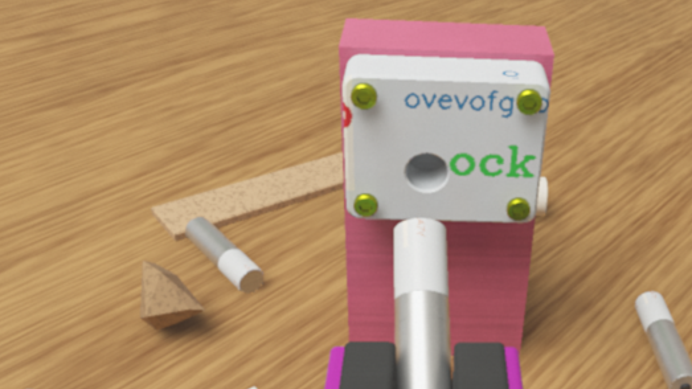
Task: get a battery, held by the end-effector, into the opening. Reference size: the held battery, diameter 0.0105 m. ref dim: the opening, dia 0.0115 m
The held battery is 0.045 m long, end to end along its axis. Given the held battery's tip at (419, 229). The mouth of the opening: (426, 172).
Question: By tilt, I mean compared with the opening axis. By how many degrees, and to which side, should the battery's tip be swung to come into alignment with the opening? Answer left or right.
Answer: 2 degrees, right

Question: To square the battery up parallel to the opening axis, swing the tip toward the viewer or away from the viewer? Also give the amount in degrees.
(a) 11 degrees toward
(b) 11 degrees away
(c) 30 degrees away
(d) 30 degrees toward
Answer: c

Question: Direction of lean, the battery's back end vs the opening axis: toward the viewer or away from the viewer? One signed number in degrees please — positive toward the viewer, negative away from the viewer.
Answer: -30

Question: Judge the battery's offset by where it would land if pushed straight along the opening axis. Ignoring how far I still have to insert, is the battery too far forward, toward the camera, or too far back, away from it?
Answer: It's too far forward.

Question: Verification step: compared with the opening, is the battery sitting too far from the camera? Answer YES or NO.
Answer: NO

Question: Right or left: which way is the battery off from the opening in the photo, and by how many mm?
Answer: Left, 1.4 mm

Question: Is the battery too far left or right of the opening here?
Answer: left

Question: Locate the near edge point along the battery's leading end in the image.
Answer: (420, 217)

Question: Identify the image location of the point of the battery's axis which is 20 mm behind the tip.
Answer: (422, 321)

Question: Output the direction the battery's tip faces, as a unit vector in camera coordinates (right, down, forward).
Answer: [-0.05, -0.89, 0.45]

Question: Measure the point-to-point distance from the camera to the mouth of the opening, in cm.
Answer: 22.6 cm

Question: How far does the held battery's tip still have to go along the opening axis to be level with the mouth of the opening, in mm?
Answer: 56.5 mm

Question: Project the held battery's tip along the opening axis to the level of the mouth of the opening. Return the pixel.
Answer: (422, 111)
